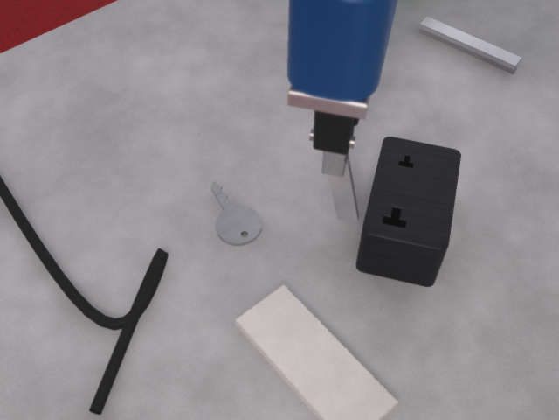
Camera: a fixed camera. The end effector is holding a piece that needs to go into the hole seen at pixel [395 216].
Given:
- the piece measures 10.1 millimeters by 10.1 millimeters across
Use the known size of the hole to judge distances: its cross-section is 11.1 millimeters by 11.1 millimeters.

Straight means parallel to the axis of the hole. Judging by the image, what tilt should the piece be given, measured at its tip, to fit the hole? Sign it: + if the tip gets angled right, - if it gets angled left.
-10°

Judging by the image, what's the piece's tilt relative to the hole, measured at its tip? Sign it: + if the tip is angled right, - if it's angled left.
10°

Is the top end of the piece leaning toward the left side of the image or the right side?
Left side

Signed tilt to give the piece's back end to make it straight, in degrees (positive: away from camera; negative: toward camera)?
+5°

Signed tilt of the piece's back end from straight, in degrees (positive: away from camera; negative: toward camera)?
-5°

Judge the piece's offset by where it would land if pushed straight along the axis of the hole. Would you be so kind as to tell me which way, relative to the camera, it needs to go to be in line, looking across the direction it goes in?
Away from the camera

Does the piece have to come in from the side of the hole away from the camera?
No

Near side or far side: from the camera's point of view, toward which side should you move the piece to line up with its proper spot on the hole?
Far side

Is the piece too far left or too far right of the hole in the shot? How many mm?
Left, 22.5 mm

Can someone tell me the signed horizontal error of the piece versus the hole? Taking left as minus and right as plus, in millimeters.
-22.5 mm

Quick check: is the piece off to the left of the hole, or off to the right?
It's off to the left.
